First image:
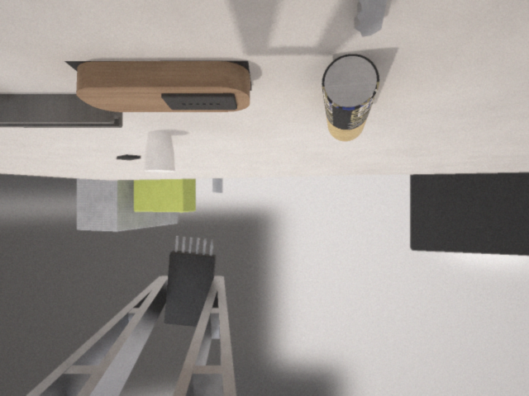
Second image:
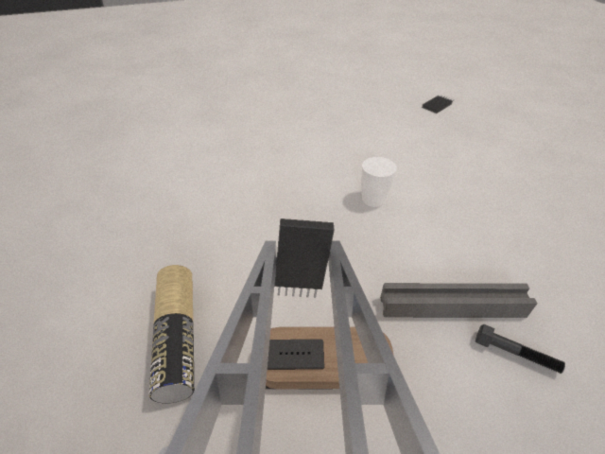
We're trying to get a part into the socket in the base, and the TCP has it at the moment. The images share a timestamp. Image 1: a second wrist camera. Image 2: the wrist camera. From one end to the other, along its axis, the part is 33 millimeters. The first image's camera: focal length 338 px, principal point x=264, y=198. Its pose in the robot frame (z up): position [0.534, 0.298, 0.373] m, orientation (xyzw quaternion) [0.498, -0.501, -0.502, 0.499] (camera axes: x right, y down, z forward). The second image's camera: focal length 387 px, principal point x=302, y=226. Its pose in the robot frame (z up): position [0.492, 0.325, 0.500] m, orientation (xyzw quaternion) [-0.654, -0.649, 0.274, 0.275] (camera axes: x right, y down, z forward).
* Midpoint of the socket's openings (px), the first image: x=200, y=104
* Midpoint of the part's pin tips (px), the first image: x=194, y=238
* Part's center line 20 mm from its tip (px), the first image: x=190, y=291
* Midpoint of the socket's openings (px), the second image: x=294, y=353
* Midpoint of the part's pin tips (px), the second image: x=296, y=295
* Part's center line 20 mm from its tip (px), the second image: x=302, y=254
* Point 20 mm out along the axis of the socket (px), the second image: x=294, y=333
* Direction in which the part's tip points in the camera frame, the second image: [-0.10, 0.77, 0.63]
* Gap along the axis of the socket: 50.0 mm
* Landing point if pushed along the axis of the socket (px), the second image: x=297, y=354
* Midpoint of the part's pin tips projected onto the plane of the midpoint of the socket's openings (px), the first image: x=197, y=103
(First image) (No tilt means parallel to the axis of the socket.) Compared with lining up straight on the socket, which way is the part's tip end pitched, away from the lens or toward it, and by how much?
Toward the lens, 11°
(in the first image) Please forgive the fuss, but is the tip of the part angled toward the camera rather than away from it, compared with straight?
Yes
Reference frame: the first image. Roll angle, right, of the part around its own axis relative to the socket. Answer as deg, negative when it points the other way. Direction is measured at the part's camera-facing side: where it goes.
0
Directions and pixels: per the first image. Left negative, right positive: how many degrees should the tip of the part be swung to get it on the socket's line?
-4°
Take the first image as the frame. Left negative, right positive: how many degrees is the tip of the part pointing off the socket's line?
4°
